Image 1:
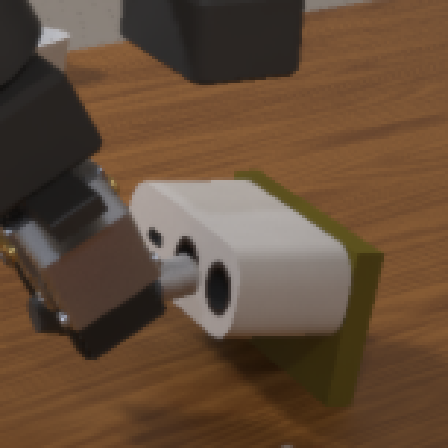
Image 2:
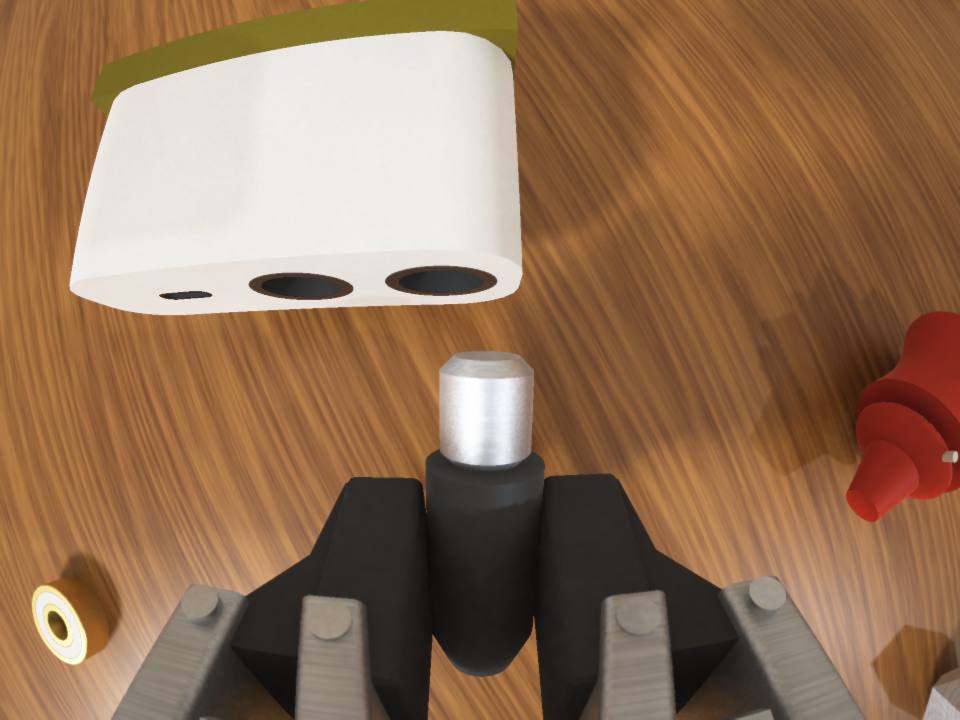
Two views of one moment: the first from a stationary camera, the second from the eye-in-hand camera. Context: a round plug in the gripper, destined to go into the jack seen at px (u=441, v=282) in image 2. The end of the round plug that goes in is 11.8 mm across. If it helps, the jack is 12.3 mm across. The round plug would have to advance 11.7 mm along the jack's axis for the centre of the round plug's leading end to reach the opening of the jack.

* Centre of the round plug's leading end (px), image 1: (194, 272)
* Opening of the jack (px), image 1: (218, 288)
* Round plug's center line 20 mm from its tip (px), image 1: (128, 290)
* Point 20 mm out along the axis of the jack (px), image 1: (154, 290)
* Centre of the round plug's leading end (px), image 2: (487, 355)
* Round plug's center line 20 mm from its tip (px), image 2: (484, 502)
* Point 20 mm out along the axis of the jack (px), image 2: (441, 421)
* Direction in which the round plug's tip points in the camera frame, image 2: [0.02, -0.99, -0.16]
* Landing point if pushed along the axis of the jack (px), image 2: (485, 265)
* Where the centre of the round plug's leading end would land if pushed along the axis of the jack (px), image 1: (232, 271)
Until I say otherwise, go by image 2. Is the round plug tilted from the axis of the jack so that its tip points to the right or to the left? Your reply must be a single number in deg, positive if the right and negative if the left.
1
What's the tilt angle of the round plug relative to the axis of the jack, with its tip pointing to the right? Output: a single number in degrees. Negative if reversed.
1
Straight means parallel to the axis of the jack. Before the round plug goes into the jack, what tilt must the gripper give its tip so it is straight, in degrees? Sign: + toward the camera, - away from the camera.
-16°
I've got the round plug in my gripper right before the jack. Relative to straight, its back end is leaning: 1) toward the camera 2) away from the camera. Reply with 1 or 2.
2
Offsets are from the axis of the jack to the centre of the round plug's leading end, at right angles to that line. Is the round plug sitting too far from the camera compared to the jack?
No
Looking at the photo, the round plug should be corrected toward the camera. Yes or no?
No
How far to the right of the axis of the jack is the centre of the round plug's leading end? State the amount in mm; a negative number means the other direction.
6.1
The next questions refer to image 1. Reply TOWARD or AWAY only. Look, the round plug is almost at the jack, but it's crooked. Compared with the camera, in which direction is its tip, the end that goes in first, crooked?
TOWARD
